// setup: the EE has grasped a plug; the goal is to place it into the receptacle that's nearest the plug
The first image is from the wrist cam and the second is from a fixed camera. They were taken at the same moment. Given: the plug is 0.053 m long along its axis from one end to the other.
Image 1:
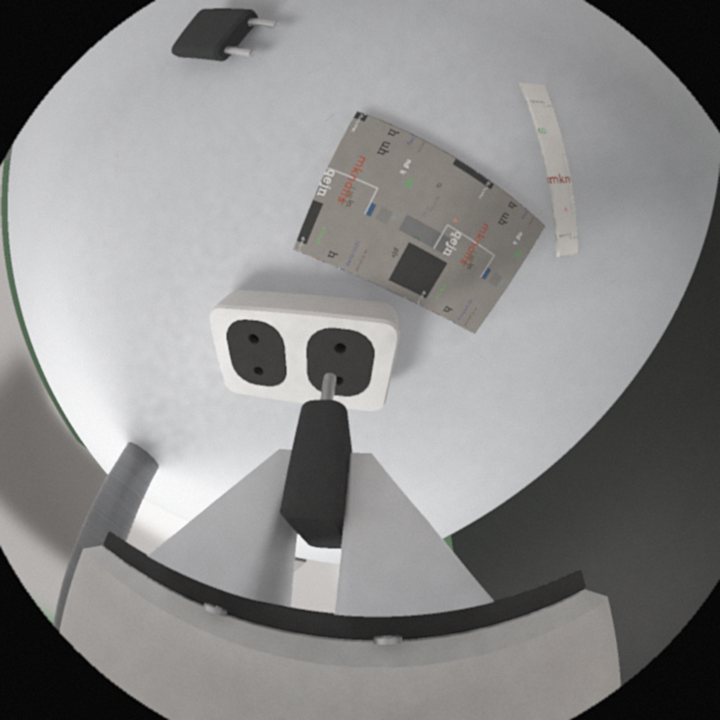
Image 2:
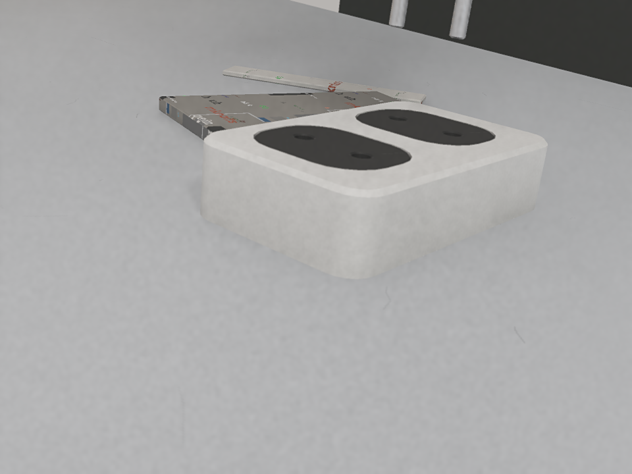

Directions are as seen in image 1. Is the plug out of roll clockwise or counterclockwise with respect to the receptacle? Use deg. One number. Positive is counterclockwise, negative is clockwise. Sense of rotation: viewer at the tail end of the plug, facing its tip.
8
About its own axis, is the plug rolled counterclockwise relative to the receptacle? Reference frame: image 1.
Yes
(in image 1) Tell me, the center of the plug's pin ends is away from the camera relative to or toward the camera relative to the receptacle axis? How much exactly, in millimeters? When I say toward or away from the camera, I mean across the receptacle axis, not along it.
Toward, 4.4 mm
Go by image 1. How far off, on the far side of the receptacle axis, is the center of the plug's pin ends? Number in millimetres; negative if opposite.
-4.4
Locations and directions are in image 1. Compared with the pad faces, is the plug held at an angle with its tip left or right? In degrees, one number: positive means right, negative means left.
-3
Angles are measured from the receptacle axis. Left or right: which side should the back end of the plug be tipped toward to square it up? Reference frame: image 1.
Left
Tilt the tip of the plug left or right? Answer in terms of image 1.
Right
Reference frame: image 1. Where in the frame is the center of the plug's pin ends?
[333, 396]
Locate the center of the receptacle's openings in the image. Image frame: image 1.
[339, 365]
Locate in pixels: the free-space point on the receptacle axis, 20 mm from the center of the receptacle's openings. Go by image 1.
[333, 394]
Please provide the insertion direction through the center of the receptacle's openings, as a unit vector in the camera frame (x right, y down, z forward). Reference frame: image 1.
[0.02, -0.56, 0.83]
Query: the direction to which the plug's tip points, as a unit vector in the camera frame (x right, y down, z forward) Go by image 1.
[-0.03, -0.56, 0.83]
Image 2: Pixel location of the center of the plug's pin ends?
[426, 32]
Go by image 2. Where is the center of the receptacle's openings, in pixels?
[424, 125]
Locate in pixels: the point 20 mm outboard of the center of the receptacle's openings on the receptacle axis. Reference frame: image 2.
[435, 56]
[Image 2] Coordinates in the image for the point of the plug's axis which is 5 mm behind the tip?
[429, 14]
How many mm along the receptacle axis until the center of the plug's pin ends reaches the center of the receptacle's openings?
25.8 mm
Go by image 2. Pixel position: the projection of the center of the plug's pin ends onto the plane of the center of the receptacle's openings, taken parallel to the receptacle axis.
[413, 122]
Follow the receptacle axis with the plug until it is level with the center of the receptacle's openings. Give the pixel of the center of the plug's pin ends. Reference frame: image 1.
[340, 357]
